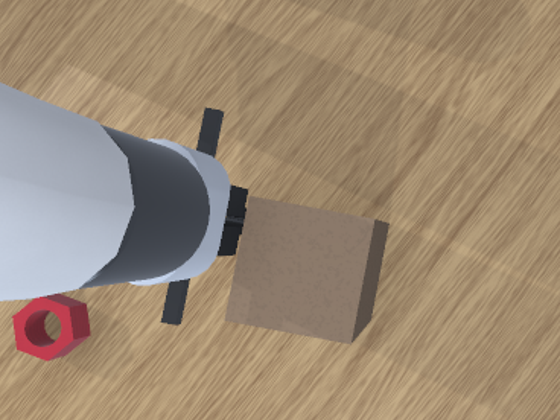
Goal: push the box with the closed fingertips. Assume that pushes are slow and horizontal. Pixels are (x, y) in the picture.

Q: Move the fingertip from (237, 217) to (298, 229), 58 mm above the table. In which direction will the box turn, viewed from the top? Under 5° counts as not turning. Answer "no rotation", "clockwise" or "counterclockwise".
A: clockwise
